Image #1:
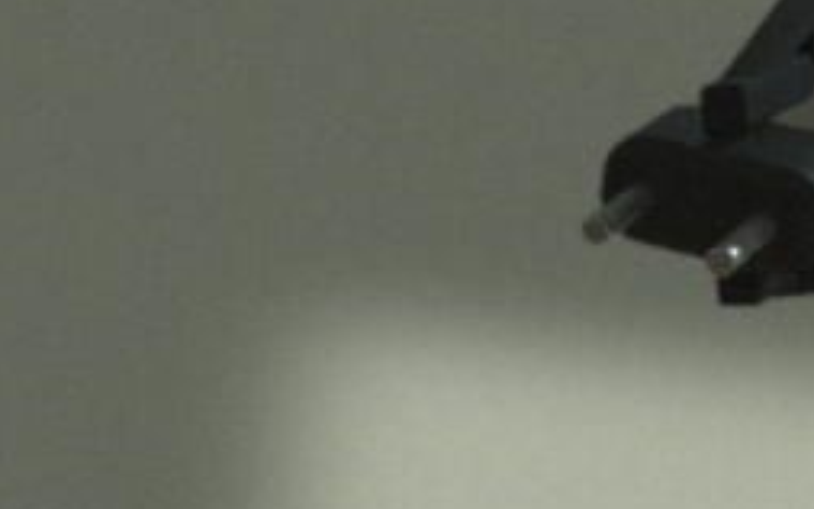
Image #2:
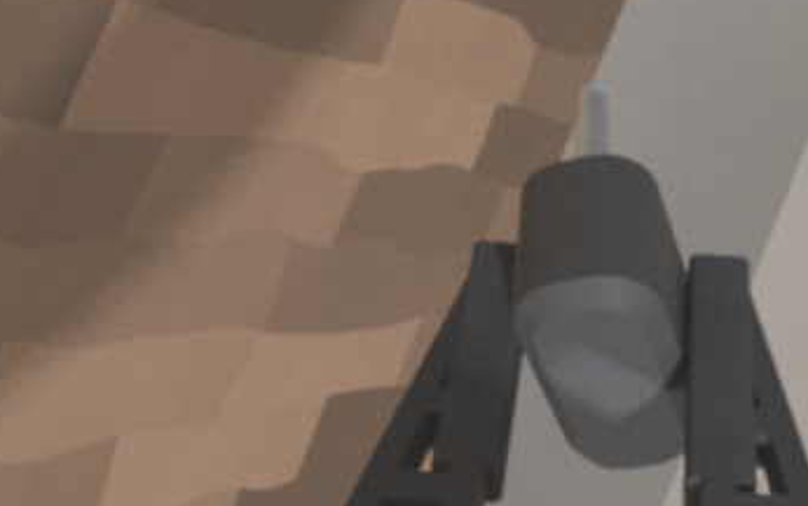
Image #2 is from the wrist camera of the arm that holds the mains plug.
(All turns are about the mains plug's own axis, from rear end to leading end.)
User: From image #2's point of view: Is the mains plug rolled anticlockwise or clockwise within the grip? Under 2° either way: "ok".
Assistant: Anticlockwise
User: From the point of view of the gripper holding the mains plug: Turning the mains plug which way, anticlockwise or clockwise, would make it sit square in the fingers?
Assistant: Clockwise
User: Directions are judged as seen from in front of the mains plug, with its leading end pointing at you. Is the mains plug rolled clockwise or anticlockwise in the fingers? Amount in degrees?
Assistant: 16° clockwise
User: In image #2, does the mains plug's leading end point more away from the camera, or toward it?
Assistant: Away
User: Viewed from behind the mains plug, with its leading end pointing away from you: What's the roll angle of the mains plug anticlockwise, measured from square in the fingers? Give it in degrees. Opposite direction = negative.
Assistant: 16
